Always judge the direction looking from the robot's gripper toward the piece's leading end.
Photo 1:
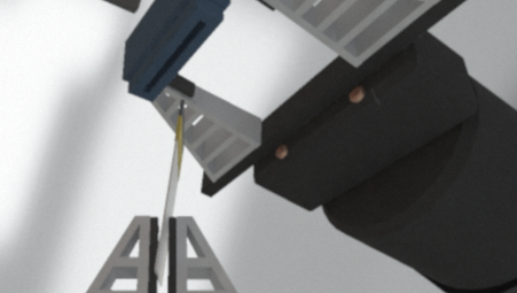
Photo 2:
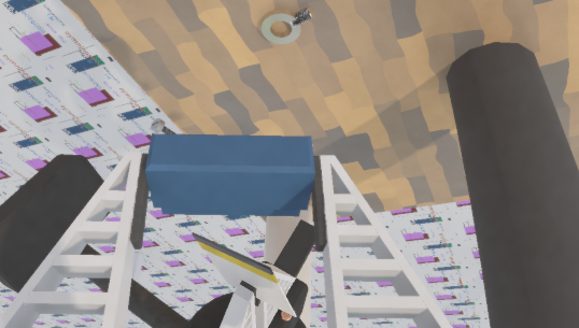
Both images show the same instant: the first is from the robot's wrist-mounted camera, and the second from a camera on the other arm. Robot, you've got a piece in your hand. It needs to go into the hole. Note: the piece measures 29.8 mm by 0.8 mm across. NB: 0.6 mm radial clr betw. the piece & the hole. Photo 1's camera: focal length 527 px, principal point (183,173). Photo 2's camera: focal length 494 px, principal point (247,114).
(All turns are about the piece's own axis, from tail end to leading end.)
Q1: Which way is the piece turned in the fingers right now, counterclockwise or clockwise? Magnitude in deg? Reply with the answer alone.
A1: Counterclockwise, 1.0°
